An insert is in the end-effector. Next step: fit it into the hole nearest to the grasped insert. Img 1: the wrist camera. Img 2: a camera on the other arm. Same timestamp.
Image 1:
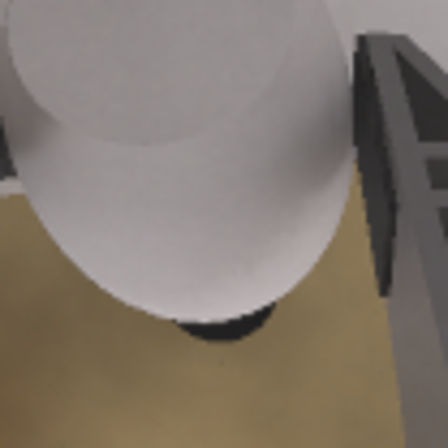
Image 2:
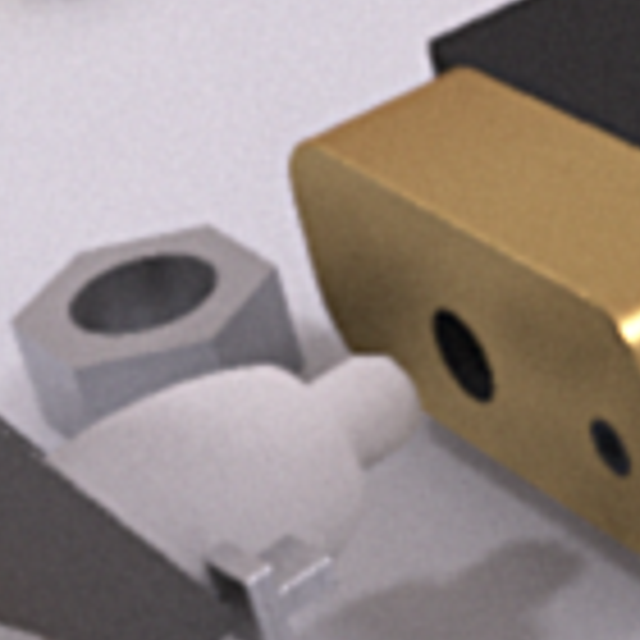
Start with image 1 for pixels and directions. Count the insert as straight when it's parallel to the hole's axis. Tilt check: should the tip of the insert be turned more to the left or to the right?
left
